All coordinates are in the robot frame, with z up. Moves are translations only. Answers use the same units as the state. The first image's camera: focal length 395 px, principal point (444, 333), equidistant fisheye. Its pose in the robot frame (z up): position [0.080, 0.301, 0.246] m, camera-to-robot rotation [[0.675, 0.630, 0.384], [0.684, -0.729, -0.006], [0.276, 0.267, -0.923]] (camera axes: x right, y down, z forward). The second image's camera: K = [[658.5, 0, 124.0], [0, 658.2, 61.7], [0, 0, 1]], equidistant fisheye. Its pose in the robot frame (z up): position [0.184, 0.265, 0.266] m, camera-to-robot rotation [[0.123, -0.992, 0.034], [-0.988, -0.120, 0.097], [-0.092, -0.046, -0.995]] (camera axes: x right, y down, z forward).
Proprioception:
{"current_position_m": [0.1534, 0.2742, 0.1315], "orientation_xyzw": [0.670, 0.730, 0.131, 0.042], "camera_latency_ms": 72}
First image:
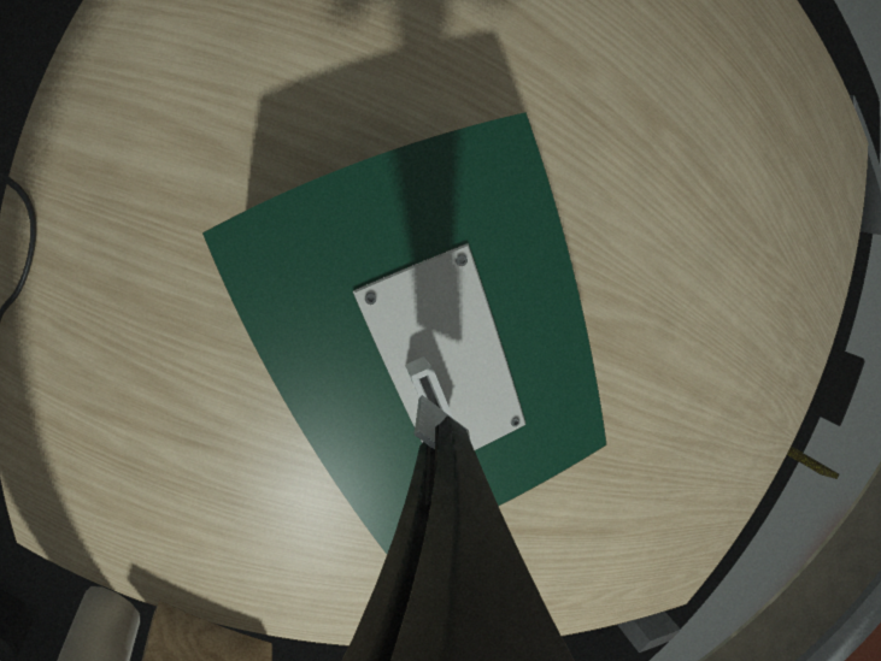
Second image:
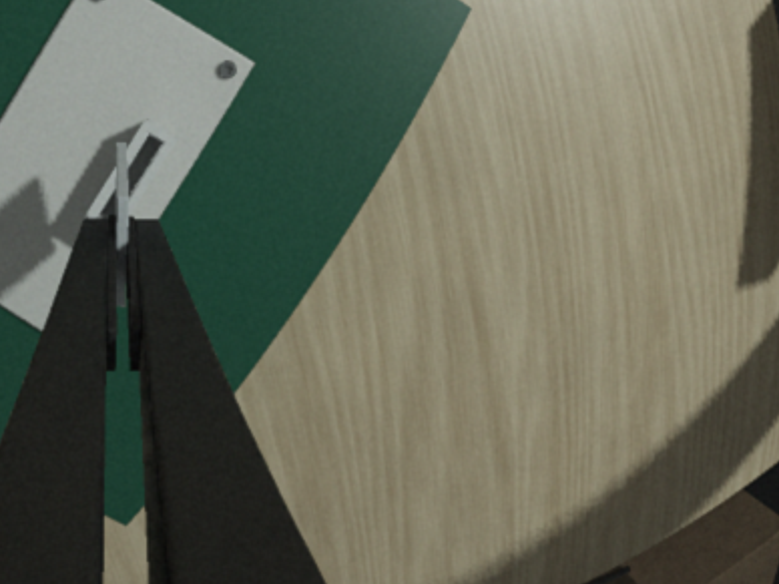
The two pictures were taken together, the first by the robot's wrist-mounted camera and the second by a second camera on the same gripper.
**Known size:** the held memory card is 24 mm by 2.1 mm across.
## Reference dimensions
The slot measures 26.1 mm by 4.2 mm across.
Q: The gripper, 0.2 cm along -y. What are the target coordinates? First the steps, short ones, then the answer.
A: Now at [0.1534, 0.2742, 0.1315]
Move by [0.0000, -0.0020, 0.0000]
x: 0.1534 + 0.0000 = 0.1534
y: 0.2742 - 0.0020 = 0.2722
z: 0.1315 + 0.0000 = 0.1315
Answer: [0.1534, 0.2722, 0.1315]

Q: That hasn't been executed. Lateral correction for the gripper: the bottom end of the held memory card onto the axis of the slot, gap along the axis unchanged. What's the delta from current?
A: [0.0003, -0.0009, 0.0000]
